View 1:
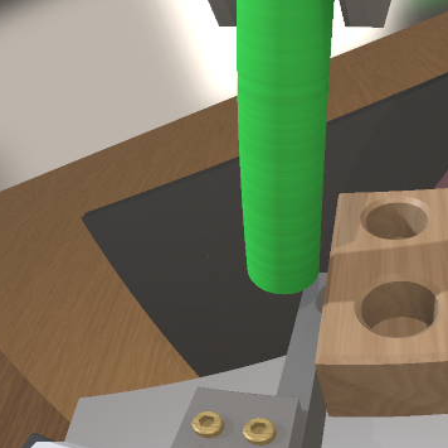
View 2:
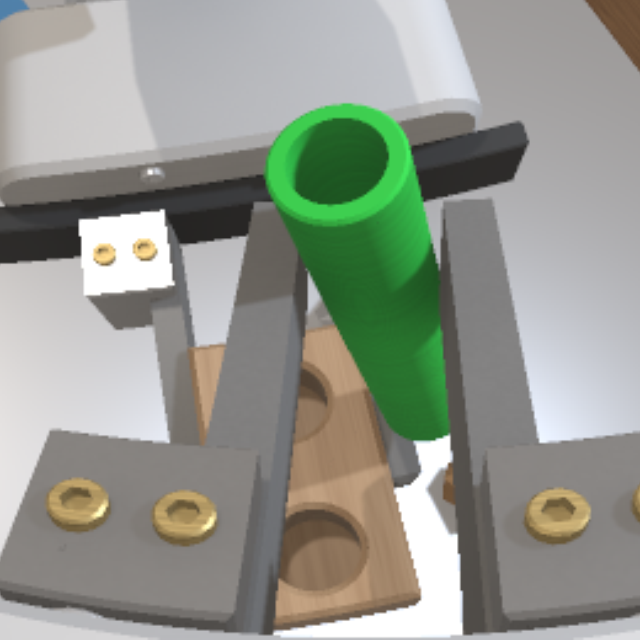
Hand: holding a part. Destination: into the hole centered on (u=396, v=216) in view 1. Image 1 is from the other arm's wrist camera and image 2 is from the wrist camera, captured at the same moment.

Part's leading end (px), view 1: [283, 267]
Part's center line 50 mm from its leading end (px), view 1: [284, 40]
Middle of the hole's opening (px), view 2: [313, 549]
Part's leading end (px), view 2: [425, 402]
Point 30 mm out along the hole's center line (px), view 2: [304, 521]
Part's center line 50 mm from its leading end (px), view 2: [385, 297]
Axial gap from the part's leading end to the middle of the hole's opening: 3.7 mm
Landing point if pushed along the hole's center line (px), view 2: [424, 408]
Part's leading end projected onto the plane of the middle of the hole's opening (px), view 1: [286, 280]
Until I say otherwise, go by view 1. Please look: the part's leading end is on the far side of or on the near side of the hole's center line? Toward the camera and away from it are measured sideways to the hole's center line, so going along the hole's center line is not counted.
Near side
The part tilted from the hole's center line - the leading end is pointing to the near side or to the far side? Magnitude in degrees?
Far side, 3 deg
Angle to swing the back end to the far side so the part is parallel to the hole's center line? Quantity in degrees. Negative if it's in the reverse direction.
3
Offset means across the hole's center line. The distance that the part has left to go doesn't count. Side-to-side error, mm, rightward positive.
-26.9 mm
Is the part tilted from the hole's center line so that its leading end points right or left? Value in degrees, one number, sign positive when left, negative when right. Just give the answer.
8
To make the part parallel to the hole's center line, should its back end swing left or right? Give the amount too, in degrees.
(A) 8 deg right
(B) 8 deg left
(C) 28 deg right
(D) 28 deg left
B
